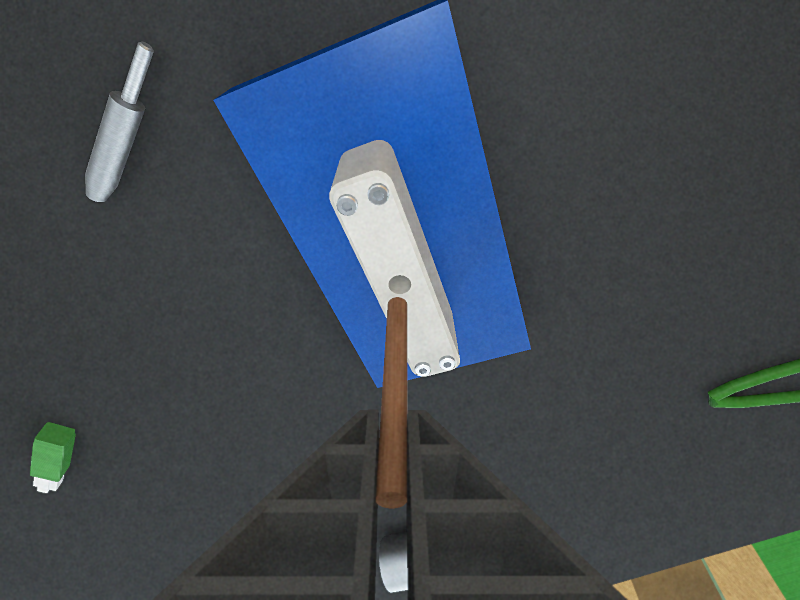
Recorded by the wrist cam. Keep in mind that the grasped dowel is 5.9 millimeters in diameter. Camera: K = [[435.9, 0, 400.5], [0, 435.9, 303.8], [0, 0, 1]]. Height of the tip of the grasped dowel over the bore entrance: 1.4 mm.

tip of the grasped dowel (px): [397, 305]
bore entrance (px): [399, 284]
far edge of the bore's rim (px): [399, 294]
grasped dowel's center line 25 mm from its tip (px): [395, 366]
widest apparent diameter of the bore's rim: 23 px
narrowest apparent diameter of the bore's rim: 19 px
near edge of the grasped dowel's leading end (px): [397, 297]
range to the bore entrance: 12.5 cm
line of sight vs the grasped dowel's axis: 37.2°
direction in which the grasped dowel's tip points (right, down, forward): [0.01, -0.60, 0.80]
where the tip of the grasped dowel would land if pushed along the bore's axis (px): [397, 302]
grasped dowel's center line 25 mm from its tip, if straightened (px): [397, 366]
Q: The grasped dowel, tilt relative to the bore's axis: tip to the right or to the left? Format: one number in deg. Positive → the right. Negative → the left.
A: 1.2
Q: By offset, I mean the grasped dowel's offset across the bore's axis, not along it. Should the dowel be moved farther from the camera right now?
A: No
